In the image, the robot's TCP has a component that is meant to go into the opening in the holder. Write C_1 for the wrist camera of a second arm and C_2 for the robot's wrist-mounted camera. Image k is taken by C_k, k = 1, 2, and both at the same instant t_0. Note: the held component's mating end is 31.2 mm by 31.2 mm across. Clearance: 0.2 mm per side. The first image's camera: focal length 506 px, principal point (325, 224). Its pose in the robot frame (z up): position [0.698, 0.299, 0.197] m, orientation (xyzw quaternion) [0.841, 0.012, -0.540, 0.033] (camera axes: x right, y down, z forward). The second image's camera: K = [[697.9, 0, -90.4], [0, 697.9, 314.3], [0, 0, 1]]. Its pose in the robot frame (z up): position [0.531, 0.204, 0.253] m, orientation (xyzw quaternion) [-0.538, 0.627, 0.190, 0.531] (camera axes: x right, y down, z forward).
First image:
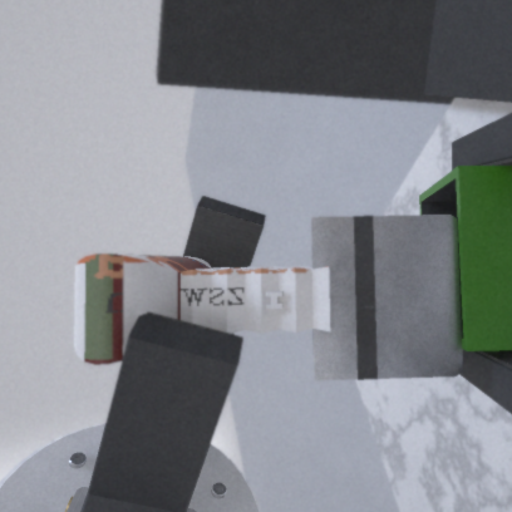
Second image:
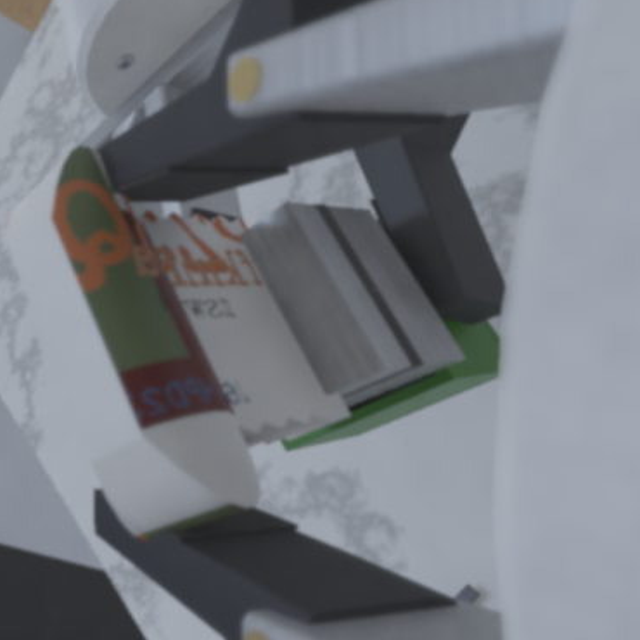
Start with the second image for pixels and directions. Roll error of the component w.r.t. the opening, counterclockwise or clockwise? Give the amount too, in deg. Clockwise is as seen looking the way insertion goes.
clockwise, 2°
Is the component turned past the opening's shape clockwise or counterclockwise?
clockwise
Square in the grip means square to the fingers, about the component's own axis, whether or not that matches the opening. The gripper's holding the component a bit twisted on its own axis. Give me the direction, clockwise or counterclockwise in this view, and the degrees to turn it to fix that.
Clockwise, 28°
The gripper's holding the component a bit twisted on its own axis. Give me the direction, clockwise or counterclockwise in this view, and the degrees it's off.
Counterclockwise, 28°
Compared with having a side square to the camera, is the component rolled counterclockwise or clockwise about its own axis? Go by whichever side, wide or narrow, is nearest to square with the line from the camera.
counterclockwise
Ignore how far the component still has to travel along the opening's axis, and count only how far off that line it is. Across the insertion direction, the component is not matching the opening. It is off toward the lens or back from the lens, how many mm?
Toward the lens, 6 mm.
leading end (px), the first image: (440, 289)
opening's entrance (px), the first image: (439, 260)
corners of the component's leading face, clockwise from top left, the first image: (423, 228), (456, 218), (463, 371), (427, 345)
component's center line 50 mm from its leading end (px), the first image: (215, 295)
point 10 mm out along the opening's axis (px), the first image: (395, 261)
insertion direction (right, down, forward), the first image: [1.00, -0.02, 0.03]
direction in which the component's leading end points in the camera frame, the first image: [1.00, -0.02, 0.03]
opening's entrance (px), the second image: (314, 339)
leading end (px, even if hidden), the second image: (341, 320)
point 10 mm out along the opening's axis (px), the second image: (285, 341)
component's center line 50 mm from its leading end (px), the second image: (174, 330)
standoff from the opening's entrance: 0 mm
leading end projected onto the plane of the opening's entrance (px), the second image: (341, 320)
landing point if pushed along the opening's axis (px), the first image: (441, 289)
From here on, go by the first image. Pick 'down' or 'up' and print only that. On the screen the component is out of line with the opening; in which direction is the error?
down
